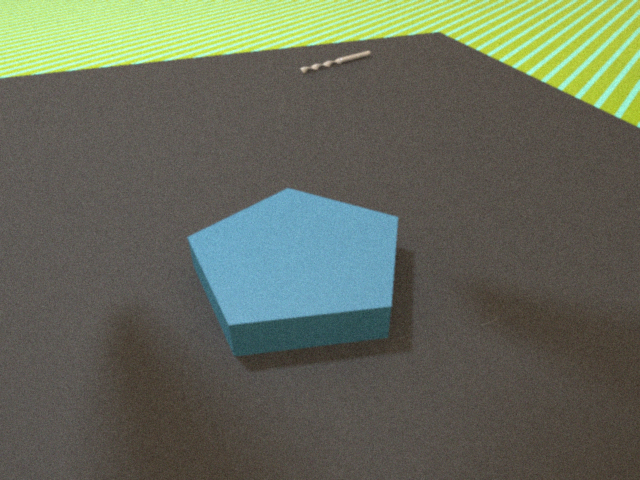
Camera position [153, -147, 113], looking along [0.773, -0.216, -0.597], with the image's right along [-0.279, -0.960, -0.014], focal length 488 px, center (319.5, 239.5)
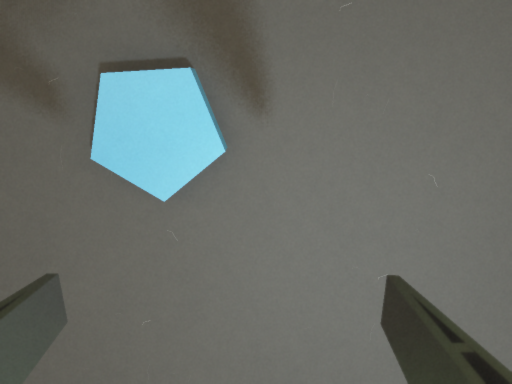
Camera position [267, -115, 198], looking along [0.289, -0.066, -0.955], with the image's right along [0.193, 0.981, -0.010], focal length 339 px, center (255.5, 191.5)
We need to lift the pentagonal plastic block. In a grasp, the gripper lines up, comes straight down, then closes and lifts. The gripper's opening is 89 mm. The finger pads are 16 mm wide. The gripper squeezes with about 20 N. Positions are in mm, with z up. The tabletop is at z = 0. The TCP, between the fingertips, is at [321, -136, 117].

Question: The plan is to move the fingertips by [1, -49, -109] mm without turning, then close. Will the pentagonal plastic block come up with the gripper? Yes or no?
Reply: No

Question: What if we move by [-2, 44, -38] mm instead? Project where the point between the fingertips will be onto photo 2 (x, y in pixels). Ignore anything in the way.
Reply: [347, 214]

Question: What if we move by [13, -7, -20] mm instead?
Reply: [217, 298]

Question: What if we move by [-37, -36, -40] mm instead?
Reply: [116, 162]

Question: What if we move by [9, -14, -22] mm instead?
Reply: [197, 289]

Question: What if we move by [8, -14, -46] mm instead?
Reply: [206, 255]

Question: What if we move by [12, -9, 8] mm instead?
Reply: [195, 362]

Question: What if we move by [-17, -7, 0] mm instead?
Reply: [182, 250]
